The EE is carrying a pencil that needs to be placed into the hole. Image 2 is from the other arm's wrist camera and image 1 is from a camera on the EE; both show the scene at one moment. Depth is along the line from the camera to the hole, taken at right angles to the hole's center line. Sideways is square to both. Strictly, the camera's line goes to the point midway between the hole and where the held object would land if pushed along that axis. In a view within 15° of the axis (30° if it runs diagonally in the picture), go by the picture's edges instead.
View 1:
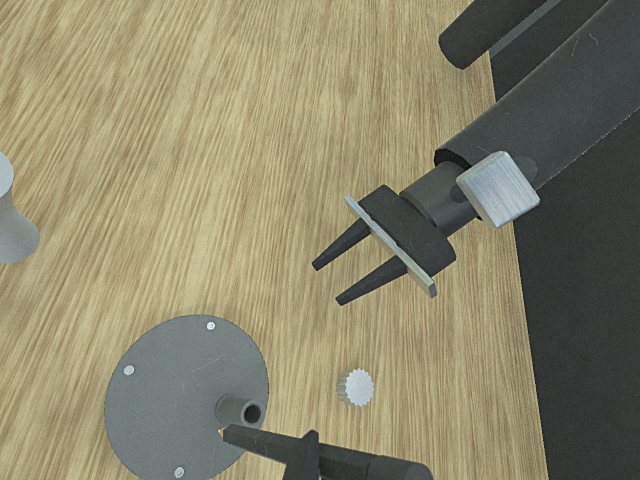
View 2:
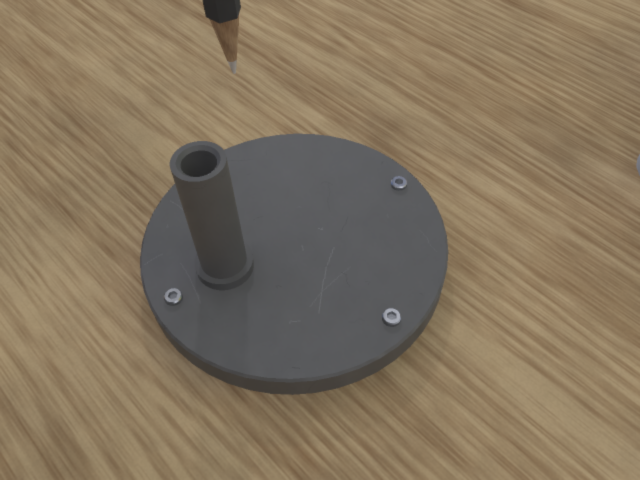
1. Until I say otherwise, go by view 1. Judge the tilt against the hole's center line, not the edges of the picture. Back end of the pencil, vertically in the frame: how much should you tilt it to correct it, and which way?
2°, down

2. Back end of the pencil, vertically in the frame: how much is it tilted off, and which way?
2°, up

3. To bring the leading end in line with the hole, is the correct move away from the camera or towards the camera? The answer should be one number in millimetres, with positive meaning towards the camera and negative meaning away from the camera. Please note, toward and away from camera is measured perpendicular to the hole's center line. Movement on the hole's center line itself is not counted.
-19.4

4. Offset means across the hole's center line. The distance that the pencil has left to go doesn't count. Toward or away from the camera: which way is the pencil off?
Toward the camera

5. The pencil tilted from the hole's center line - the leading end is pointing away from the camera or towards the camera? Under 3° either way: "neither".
neither

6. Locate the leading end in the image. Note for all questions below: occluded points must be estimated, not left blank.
[219, 430]

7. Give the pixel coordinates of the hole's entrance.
[253, 414]

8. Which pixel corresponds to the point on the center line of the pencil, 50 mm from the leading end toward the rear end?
[257, 441]

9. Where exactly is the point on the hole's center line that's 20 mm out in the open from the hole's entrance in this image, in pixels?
[266, 416]

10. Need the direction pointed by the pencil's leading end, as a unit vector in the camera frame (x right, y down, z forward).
[-0.52, 0.33, 0.78]

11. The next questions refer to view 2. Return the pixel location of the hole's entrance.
[198, 160]

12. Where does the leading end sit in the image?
[234, 72]

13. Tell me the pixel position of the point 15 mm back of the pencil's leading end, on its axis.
[225, 24]

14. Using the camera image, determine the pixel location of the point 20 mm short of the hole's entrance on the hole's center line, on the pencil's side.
[182, 100]

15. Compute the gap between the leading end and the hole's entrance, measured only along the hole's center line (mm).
11.9 mm

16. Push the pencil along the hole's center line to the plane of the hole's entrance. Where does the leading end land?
[239, 107]

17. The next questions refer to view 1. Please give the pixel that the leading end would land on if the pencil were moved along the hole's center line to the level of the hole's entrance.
[213, 428]

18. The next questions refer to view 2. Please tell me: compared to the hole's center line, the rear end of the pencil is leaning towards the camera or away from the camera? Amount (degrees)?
towards, 2°

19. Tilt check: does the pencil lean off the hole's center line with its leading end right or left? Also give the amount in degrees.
right, 1°
